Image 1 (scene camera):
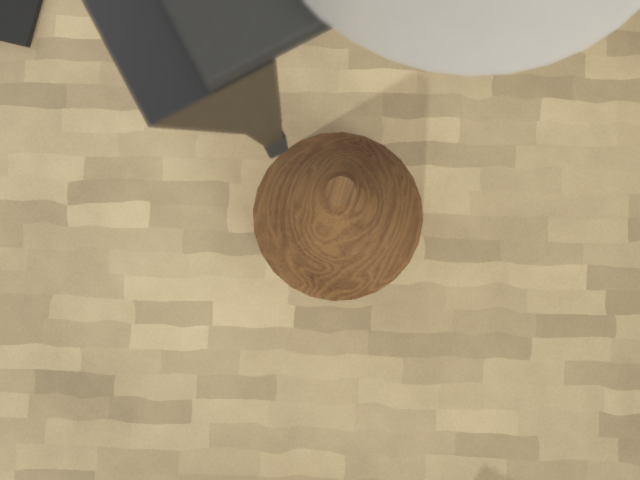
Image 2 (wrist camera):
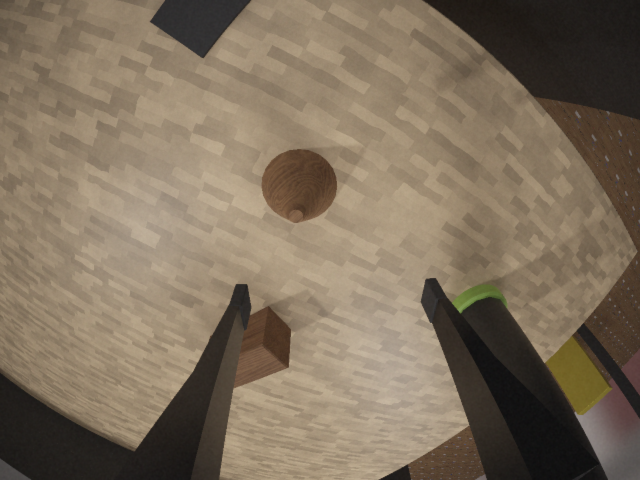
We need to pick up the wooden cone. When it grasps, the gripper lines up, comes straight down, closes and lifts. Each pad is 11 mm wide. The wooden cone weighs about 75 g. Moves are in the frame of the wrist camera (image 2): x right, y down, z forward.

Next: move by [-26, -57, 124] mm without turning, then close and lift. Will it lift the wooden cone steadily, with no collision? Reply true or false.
true
